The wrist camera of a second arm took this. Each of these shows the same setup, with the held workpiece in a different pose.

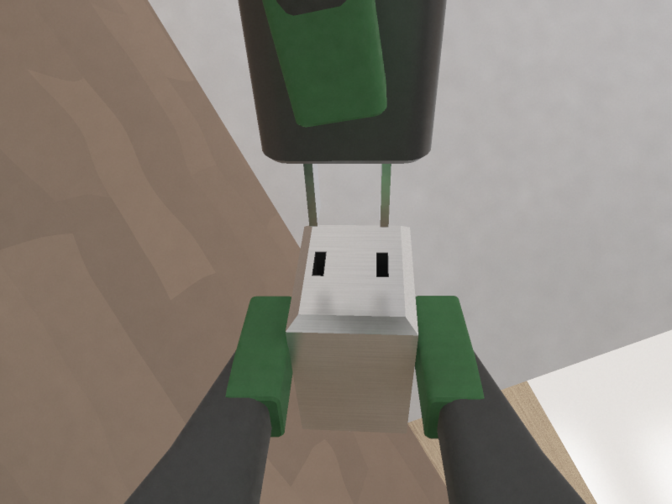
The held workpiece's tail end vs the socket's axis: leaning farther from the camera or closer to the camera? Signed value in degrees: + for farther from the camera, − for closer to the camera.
0
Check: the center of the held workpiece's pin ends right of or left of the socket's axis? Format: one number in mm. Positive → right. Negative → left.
0.0
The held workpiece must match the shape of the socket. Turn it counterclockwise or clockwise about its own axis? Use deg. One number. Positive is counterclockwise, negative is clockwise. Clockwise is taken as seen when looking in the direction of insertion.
0

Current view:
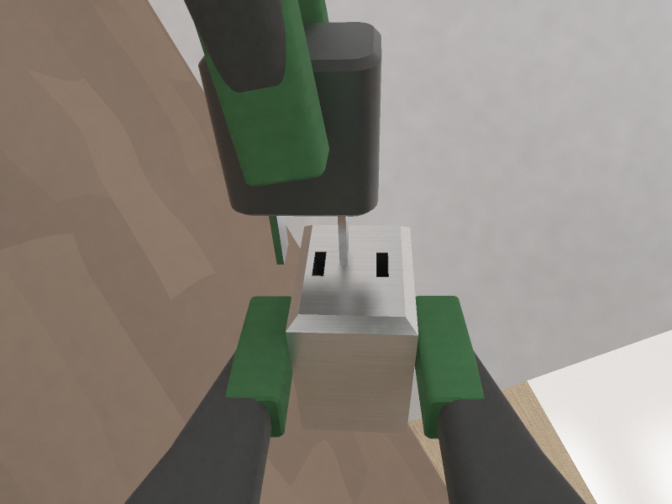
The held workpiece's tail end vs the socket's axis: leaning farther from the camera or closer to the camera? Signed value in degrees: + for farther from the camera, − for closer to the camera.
0
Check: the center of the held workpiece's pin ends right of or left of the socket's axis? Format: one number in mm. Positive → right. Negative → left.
-7.4
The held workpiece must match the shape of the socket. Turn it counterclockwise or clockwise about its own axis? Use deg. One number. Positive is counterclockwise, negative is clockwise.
0

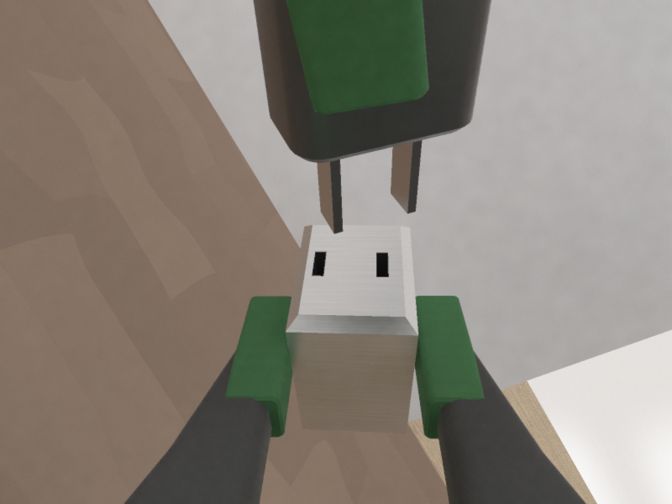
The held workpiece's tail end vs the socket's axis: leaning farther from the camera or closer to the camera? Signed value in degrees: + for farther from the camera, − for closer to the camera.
0
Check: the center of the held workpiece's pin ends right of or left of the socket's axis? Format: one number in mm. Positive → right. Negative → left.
3.2
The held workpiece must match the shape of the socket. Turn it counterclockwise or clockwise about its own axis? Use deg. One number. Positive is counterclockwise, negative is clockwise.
-25

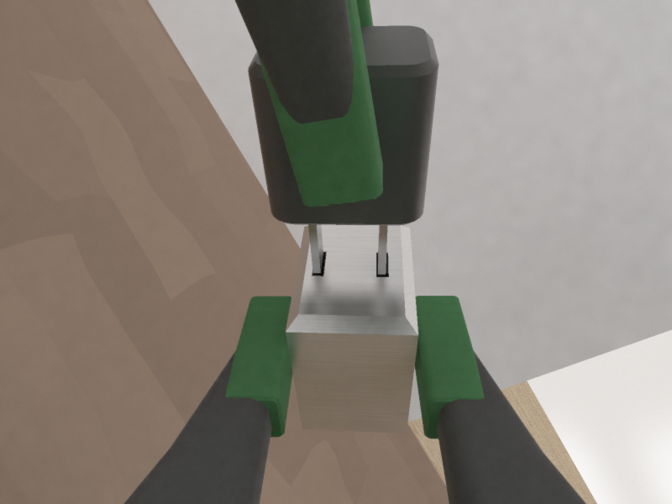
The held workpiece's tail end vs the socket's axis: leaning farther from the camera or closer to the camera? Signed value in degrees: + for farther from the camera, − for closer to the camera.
0
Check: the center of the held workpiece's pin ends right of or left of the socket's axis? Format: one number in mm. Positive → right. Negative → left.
-0.2
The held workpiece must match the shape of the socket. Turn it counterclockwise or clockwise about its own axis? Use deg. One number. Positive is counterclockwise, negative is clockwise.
0

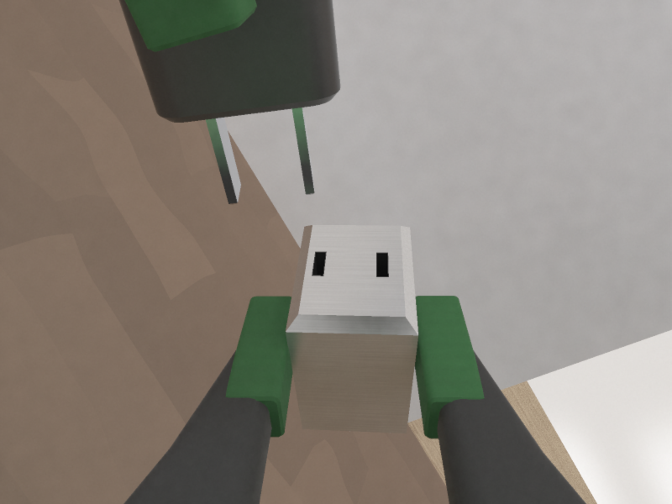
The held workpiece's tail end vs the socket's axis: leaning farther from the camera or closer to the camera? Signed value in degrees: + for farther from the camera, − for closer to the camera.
6
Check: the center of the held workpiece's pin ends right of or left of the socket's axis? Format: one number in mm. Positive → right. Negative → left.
-13.1
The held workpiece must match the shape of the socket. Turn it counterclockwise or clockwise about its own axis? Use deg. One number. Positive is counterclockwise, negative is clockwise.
-8

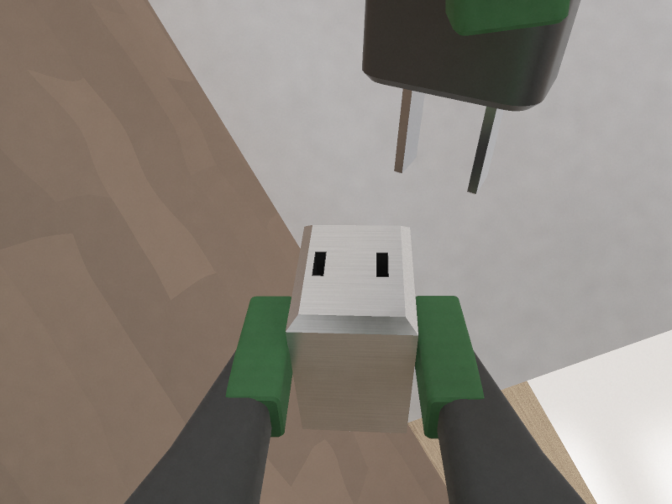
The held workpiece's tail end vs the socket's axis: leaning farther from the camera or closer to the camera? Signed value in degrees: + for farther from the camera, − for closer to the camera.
3
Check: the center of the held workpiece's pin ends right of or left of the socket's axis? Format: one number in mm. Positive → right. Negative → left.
15.5
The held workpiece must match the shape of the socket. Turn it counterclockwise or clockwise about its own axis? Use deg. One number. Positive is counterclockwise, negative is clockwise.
25
